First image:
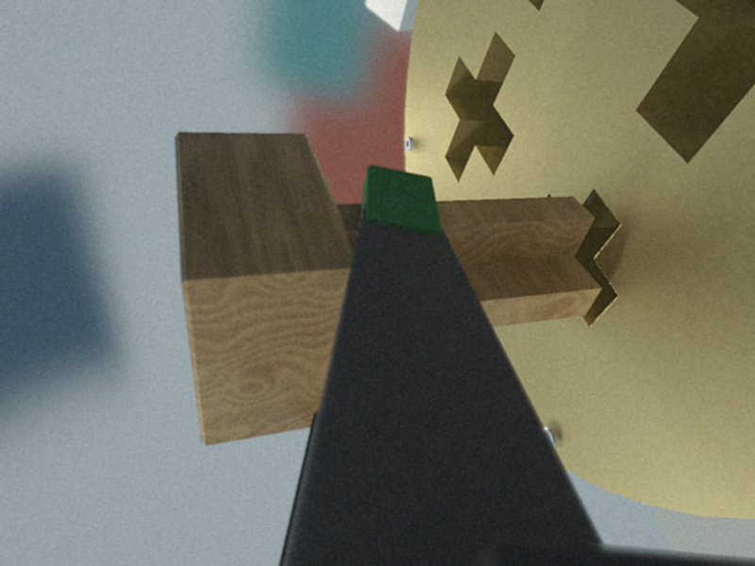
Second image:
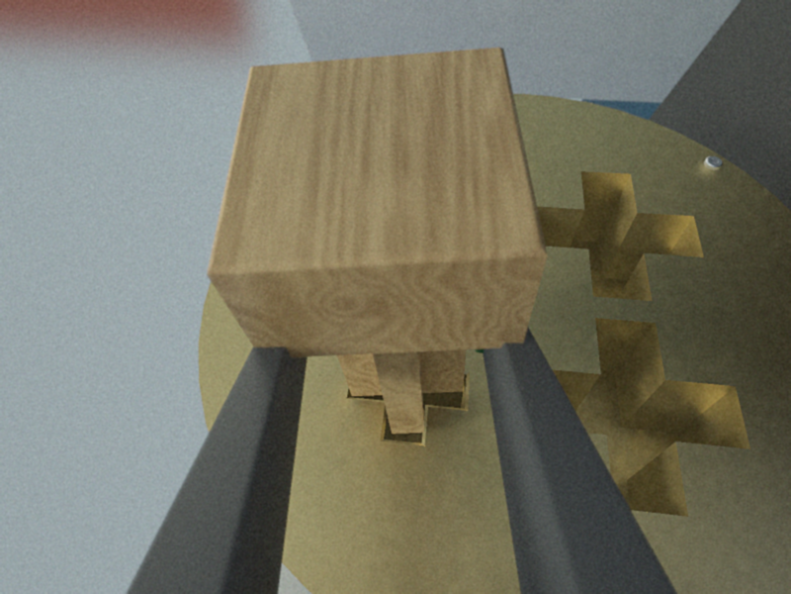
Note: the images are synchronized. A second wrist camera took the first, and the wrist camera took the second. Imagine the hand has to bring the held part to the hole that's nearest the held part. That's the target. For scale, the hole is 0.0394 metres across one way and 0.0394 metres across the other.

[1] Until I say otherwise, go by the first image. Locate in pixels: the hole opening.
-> (568, 257)
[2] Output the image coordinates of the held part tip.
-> (557, 258)
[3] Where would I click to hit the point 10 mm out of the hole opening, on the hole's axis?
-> (540, 258)
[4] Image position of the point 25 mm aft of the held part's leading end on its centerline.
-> (484, 264)
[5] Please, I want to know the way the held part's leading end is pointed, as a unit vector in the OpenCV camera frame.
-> [0.94, -0.08, 0.32]
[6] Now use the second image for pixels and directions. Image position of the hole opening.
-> (408, 384)
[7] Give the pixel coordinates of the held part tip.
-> (406, 379)
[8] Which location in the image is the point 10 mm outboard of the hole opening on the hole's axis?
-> (408, 372)
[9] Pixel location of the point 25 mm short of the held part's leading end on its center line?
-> (402, 345)
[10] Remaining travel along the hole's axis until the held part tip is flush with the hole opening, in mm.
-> 4 mm
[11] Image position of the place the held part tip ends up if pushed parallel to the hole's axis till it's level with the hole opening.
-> (406, 383)
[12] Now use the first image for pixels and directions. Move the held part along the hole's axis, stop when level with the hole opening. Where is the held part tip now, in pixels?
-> (566, 258)
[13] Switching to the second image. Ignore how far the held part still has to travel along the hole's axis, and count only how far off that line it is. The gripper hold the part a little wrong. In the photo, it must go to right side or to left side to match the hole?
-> Right side
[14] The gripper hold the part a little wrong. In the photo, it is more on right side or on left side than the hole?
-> Left side
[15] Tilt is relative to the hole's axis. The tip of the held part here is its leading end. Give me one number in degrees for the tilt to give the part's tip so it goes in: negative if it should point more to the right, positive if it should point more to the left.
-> +2°
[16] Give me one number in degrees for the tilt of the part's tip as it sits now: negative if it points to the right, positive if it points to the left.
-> -2°
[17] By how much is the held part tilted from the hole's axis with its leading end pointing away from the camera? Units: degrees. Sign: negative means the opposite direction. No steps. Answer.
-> 1
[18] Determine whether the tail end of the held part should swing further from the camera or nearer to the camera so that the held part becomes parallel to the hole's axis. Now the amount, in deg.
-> Further, 1°
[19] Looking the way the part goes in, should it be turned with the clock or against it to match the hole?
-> With it
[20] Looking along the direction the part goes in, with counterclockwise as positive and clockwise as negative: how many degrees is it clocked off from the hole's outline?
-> 8°
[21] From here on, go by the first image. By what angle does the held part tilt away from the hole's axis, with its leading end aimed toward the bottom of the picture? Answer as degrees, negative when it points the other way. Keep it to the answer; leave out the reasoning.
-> -2
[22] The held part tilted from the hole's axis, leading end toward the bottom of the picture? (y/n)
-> No
